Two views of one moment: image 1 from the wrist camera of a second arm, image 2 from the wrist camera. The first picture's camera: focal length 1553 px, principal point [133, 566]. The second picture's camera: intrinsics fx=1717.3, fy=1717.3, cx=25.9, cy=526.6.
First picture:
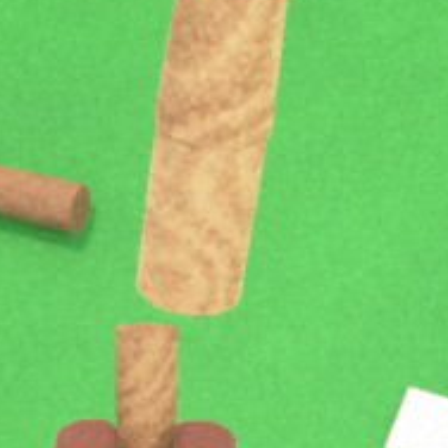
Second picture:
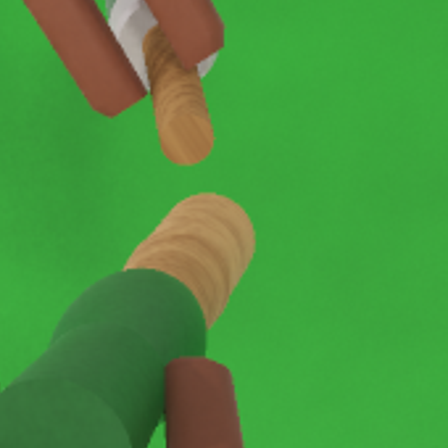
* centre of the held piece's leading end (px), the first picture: [188, 291]
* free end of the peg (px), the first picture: [147, 328]
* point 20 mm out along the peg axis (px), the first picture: [148, 92]
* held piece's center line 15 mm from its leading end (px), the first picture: [210, 141]
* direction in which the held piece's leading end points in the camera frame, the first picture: [-0.11, 0.77, 0.63]
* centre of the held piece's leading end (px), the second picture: [208, 239]
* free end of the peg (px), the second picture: [187, 140]
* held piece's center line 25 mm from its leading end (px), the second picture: [159, 308]
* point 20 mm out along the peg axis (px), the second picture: [207, 234]
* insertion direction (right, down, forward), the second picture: [-0.02, -0.61, 0.79]
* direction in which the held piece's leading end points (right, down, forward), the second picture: [0.27, -0.40, 0.88]
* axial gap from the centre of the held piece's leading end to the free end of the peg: 1.8 mm
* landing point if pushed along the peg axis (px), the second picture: [206, 231]
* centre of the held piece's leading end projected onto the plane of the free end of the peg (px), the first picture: [187, 310]
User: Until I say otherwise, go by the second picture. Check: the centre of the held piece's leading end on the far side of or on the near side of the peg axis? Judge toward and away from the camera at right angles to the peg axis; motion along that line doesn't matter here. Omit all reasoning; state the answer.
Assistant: far side
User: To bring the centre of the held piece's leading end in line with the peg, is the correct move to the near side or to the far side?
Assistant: near side
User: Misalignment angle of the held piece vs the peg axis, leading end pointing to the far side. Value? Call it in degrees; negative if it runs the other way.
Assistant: 17.2
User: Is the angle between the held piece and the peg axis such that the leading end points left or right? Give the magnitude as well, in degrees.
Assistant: 13.1 degrees right
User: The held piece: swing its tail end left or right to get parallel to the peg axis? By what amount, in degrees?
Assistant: 13.1 degrees right
